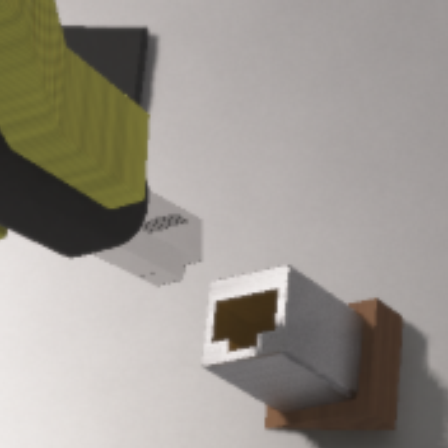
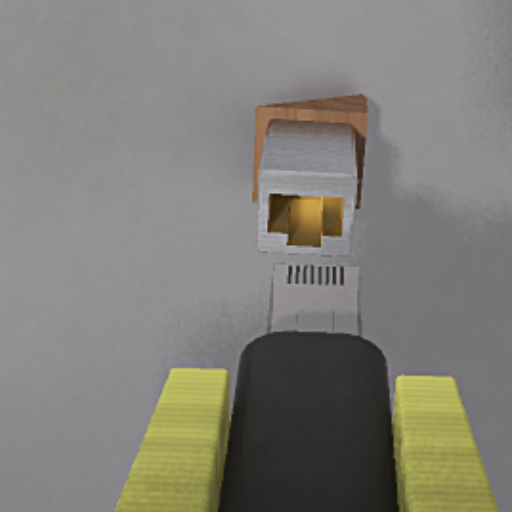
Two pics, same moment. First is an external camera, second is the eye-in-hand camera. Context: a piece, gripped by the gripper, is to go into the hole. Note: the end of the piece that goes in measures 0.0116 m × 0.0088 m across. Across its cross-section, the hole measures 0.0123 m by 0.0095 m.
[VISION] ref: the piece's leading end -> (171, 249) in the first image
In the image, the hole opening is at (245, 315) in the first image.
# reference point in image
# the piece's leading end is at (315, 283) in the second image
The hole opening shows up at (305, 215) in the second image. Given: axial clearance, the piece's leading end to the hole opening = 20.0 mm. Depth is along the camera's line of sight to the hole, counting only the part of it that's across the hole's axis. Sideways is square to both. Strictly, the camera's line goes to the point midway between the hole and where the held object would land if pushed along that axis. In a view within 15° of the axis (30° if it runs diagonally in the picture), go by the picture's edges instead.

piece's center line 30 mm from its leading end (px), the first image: (25, 172)
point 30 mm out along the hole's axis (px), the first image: (114, 232)
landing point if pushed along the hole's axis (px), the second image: (317, 206)
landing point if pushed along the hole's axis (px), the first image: (255, 303)

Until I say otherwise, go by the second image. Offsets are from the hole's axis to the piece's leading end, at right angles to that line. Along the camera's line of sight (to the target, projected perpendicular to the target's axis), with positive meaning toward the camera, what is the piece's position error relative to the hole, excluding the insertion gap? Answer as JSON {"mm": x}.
{"mm": 2}

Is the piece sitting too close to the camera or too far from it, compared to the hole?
Too close

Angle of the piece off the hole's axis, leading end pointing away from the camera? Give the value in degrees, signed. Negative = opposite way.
-5

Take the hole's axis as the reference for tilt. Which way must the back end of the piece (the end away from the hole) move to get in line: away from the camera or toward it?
Toward it

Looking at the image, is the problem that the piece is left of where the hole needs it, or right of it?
It's right of it.

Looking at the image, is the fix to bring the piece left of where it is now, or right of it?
The fix is to bring it left.

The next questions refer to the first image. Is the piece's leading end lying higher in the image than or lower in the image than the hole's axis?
higher
